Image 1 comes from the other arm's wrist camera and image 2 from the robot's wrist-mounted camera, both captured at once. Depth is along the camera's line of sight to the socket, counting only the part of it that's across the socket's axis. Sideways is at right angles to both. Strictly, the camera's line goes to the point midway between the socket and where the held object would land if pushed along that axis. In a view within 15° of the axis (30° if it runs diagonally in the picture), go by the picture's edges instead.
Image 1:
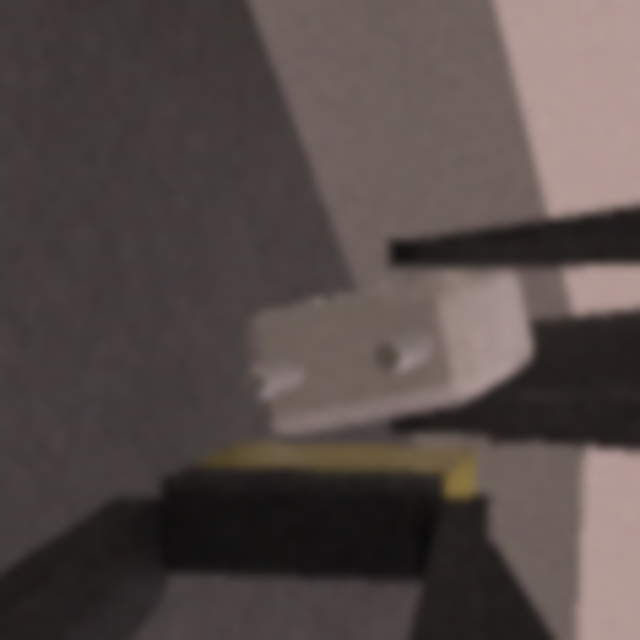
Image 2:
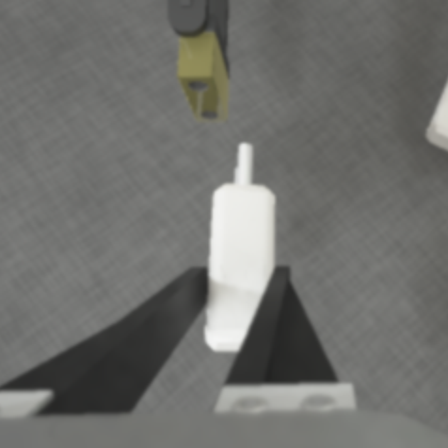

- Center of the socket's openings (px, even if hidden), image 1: (355, 489)
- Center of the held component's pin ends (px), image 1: (320, 371)
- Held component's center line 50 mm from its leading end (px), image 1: (416, 336)
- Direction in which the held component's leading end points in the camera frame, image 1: [-0.17, 0.10, -0.98]
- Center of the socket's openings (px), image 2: (203, 101)
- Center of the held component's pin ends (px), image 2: (243, 157)
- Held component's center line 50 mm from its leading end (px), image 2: (238, 306)
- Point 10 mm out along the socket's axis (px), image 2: (202, 128)
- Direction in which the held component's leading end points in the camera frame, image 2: [-0.02, -0.94, 0.33]
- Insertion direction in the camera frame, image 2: [-0.02, -0.94, 0.33]
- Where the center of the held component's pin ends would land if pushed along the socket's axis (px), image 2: (245, 115)
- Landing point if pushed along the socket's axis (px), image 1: (279, 386)
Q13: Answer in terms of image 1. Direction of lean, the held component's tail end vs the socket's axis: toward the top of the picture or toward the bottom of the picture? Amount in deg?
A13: 0°
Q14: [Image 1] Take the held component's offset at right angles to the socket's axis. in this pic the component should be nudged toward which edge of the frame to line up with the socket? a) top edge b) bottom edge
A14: b
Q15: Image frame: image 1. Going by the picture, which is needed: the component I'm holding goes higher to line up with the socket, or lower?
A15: lower
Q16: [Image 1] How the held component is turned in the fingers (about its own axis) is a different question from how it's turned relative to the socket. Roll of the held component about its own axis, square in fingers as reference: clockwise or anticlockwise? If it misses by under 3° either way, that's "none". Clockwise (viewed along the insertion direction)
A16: Clockwise
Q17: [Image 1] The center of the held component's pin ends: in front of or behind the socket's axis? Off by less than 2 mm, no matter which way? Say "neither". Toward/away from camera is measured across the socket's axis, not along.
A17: Behind
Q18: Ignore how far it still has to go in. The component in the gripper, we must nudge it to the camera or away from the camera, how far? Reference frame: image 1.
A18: To the camera, 3 mm.
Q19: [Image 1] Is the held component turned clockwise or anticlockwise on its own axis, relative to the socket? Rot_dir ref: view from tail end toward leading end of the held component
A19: Clockwise
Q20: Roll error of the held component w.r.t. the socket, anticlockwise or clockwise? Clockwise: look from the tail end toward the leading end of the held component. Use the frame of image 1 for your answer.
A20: Clockwise
